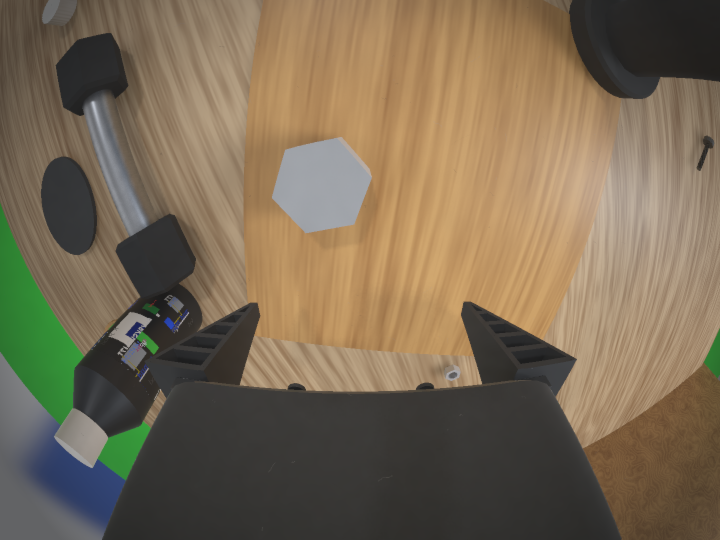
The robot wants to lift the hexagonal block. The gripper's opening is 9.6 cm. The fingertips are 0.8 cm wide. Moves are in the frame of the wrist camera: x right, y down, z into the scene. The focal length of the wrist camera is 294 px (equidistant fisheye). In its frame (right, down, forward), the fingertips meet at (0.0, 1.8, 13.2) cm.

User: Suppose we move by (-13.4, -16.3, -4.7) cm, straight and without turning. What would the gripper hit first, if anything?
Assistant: The dumbbell

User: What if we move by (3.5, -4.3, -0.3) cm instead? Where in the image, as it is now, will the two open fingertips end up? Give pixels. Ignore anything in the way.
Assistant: (330, 214) and (526, 219)

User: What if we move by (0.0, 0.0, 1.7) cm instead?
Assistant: (269, 305) and (451, 304)

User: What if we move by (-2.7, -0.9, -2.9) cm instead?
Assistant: (176, 294) and (418, 296)

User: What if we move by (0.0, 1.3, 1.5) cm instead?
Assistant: (269, 329) and (451, 328)

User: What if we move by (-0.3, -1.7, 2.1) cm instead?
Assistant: (266, 271) and (444, 271)

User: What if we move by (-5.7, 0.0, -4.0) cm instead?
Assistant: (112, 313) and (331, 326)
